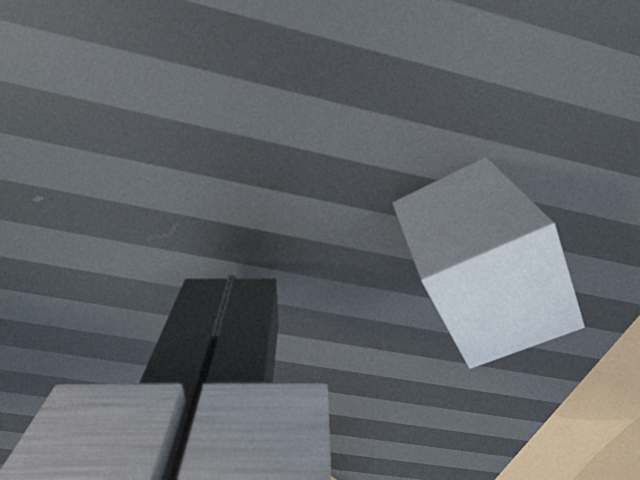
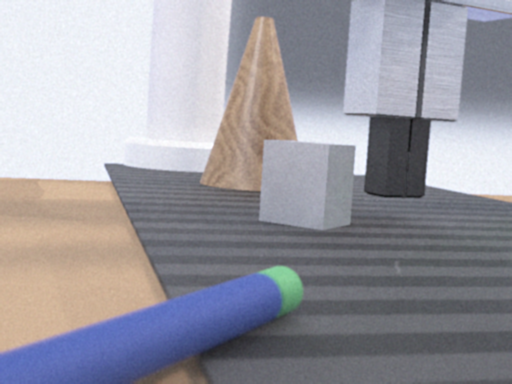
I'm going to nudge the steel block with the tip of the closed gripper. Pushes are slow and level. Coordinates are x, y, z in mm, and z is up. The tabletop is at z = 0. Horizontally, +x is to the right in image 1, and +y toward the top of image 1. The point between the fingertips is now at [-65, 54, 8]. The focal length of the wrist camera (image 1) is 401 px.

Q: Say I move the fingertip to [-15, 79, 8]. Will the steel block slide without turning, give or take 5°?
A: No.
